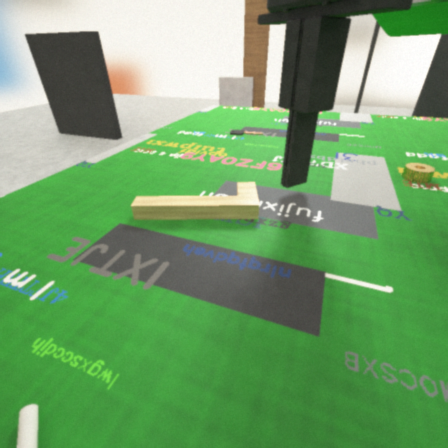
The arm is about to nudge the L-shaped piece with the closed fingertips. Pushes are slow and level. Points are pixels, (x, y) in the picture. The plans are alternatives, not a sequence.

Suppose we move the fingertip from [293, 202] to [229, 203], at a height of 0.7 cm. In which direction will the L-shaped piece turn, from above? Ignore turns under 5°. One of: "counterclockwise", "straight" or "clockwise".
straight

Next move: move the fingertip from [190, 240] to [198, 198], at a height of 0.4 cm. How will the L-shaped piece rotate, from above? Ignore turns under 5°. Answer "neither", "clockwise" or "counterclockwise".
clockwise

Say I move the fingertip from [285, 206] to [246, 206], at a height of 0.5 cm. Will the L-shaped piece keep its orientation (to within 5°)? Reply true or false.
true

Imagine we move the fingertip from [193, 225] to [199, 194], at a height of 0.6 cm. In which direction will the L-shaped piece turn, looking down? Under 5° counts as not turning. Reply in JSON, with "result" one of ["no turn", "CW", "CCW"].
{"result": "CW"}

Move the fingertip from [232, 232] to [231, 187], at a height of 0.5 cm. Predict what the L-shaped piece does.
It slides, and turns counterclockwise by about 50° (seen from above).

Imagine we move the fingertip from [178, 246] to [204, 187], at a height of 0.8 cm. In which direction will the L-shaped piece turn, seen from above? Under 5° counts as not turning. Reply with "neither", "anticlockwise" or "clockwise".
clockwise

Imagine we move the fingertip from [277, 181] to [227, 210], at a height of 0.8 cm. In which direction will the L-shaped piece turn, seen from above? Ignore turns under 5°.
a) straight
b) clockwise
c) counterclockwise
b
